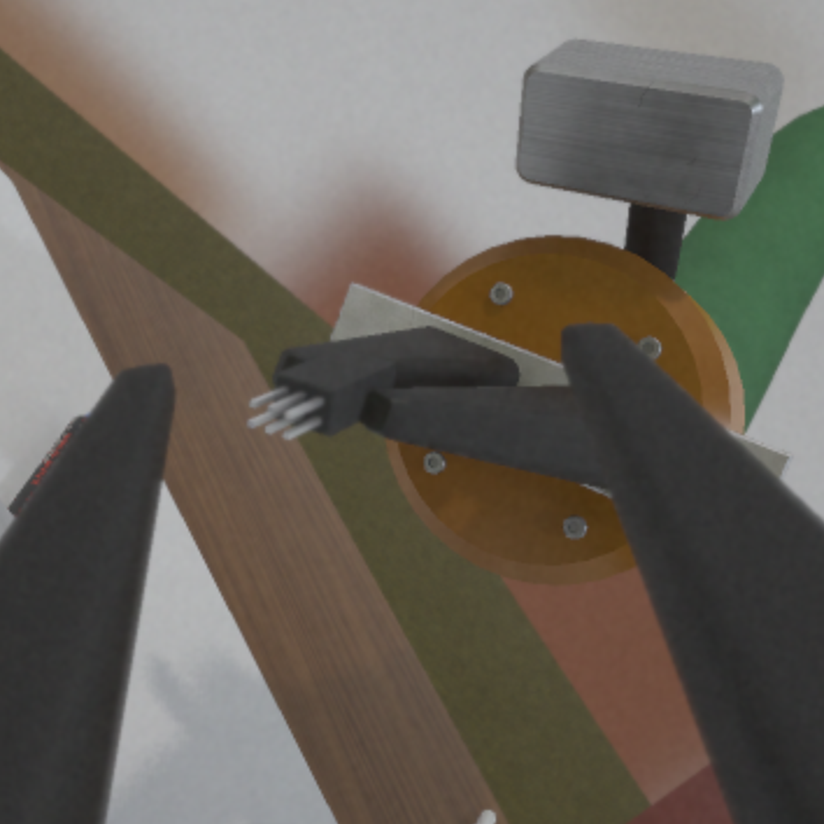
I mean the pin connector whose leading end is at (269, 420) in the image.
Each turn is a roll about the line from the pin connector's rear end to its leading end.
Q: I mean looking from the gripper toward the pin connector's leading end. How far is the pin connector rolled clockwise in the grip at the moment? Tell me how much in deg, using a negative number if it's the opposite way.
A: 8

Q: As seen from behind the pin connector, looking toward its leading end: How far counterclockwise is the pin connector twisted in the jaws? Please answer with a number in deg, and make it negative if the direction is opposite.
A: -8

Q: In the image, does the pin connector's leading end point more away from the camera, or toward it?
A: Toward

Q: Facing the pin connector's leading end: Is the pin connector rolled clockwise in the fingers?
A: No
